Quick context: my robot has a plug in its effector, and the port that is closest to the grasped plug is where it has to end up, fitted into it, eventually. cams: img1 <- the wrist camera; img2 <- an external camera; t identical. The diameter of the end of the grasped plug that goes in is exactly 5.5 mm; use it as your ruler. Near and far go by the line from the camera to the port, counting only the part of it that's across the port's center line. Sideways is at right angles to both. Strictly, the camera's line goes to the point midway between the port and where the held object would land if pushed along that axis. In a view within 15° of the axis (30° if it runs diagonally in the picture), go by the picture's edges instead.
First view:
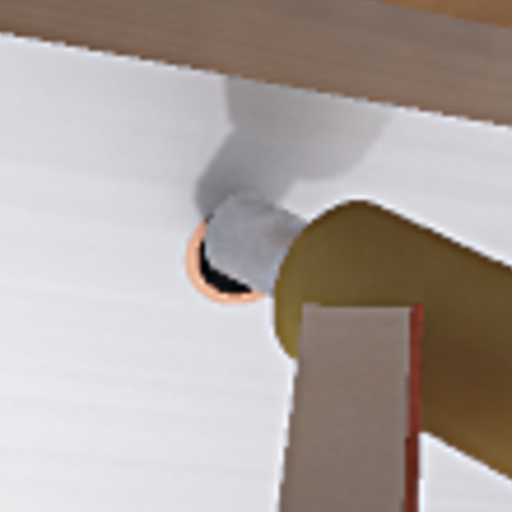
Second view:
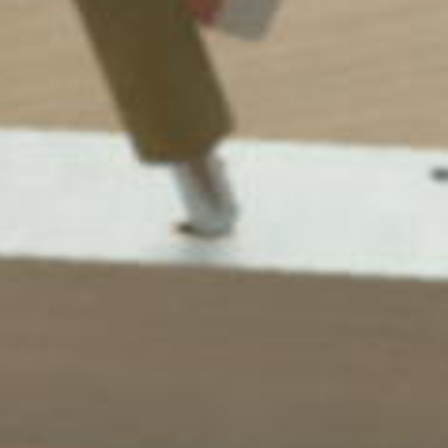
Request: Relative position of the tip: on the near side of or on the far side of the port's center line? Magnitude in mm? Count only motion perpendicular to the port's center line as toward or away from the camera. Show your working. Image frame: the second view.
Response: The second view: tip at (219, 226), port at (202, 229)
The first view: tip at (229, 228), port at (240, 255)
Let g be the gap along the axis, d the offset away from the second view's camera, and s the offset to the right in the second view
s ≈ 1.8 mm
In the second view it looks 0.4 mm out along the axis: 0.96 g + 0.29 d = 0.4
In the first view it looks 0.2 mm across the axis (right is positive): -0.67 d - 0.74 s = 0.2
Solving: g = 1.1 mm, d = -2.3 mm
Final answer: Near side, 2.3 mm

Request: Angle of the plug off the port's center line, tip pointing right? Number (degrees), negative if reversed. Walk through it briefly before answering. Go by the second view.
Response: Tip at (219, 226)
20 mm back along its center line: (156, 66)
If it were straight, that would be at (232, 44)
The difference has a component of 73.8 px left
At about 9.64 px/mm, that's 73.8 / 9.64 = 7.7 mm
Its back end leans asin(7.7 / 20) = 23° that way, so its tip points right
Final answer: +23

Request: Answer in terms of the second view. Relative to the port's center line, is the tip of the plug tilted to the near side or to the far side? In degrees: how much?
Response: Far side, 11°

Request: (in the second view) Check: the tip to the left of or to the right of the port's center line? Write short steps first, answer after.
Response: Tip at (219, 226), port at (202, 229)
Gap along the axis ≈ 1.1 mm
Pushed straight in, it lands at (219, 236)
Its miss has a component of 16.8 px right
Scale that way ≈ 9.49 px/mm
Offset = 16.8 / 9.49 = 1.8 mm
Final answer: Right
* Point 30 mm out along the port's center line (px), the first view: (372, 500)
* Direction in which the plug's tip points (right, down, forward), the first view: [-0.72, -0.37, 0.59]
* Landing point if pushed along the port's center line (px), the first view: (225, 221)
